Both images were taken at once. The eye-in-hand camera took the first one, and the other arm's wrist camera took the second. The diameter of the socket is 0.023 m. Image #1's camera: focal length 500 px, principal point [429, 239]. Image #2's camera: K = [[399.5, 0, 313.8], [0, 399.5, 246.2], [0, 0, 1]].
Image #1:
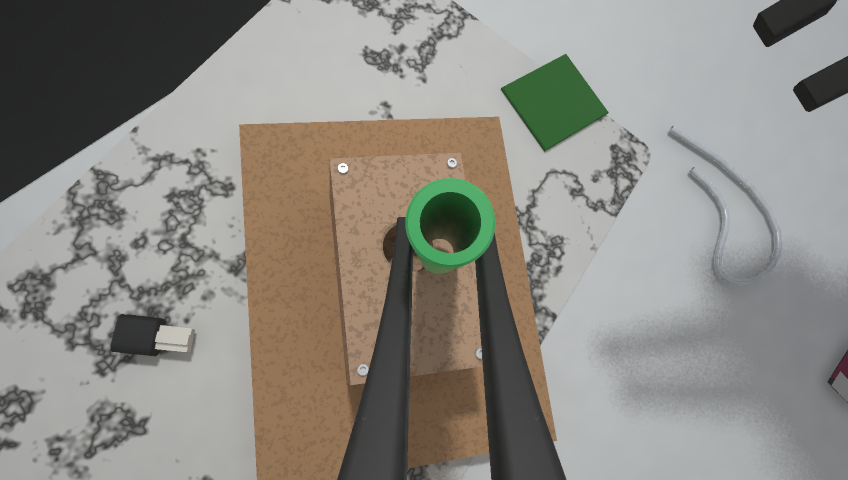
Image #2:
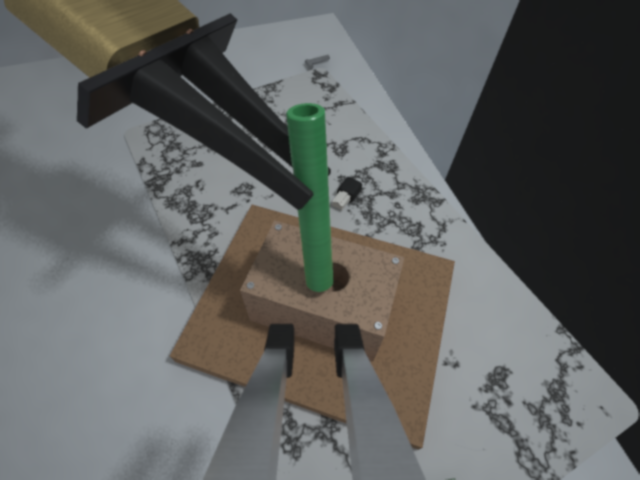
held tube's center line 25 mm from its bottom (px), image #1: [440, 249]
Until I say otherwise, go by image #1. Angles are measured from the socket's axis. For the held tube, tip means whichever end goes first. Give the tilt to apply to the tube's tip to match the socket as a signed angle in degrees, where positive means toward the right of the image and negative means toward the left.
-11°
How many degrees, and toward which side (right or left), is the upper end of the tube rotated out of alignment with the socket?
11° to the left
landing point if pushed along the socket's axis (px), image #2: [319, 287]
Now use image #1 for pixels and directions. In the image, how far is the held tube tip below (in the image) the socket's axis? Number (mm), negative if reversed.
4.5
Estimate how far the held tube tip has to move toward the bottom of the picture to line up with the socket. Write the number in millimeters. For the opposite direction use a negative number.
-4.5
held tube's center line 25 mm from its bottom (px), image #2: [317, 254]
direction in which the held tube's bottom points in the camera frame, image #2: [0.06, 0.73, 0.68]
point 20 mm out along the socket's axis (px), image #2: [334, 261]
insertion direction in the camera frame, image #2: [-0.01, 0.54, 0.84]
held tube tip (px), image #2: [319, 281]
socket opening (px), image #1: [408, 246]
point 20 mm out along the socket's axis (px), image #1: [415, 234]
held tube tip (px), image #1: [439, 252]
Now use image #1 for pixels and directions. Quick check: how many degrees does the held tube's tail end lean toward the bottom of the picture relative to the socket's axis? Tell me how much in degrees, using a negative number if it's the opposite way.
10
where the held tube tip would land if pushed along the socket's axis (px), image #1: [435, 257]
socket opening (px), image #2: [332, 275]
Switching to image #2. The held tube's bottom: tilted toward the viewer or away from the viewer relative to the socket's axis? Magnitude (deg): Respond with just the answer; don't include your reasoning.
14° toward
